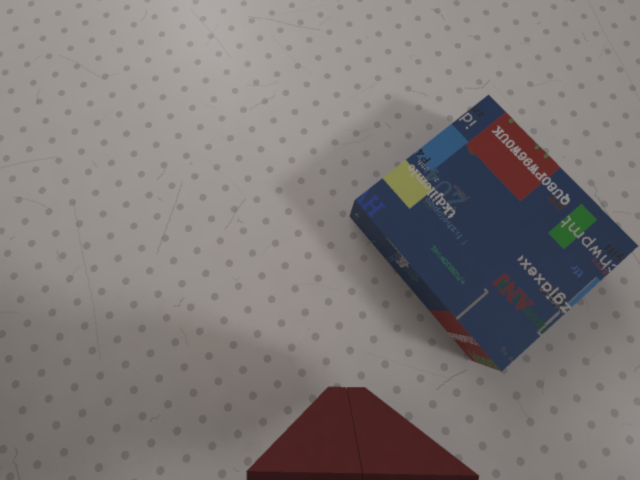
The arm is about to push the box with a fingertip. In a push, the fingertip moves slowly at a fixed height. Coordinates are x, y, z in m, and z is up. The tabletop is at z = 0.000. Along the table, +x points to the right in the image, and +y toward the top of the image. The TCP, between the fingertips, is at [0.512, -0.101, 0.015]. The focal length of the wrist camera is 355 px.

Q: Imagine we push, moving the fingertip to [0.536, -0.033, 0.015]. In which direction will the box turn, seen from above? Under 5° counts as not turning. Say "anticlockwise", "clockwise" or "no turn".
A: clockwise

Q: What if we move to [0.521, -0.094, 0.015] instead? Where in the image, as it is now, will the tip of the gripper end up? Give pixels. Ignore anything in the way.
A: [371, 381]
